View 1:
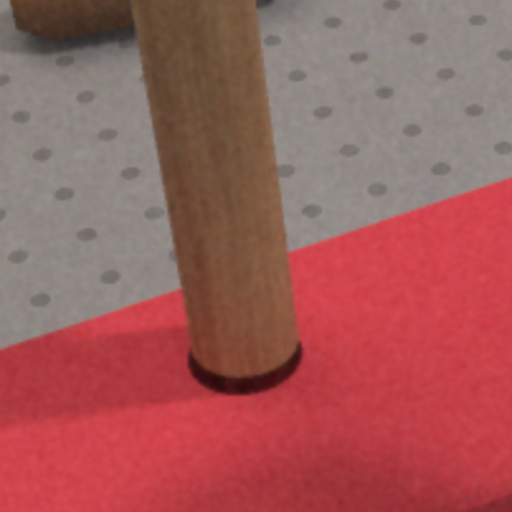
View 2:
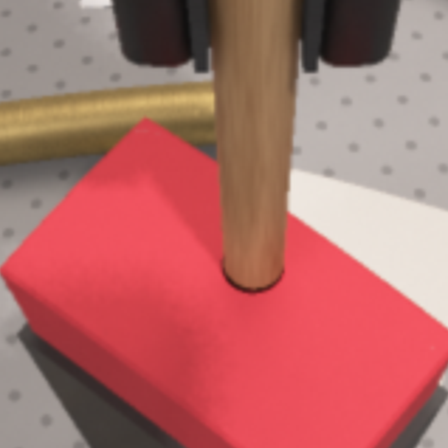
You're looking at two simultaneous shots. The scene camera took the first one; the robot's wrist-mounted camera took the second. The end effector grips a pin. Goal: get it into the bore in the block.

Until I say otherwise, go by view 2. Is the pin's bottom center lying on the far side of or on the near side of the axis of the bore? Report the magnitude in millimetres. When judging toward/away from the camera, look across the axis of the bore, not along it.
Near side, 0.1 mm
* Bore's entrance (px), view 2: (253, 265)
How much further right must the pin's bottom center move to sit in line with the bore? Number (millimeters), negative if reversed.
-0.2
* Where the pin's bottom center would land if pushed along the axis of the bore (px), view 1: (247, 354)
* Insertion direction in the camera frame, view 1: [0.02, 0.69, 0.73]
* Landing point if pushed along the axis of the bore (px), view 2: (254, 266)
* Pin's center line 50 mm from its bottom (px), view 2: (255, 91)
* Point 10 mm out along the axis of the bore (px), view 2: (252, 239)
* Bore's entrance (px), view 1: (245, 355)
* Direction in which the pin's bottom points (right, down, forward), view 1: [0.02, 0.69, 0.72]
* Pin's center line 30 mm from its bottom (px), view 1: (204, 74)
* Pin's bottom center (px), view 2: (254, 261)
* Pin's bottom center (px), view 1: (245, 339)
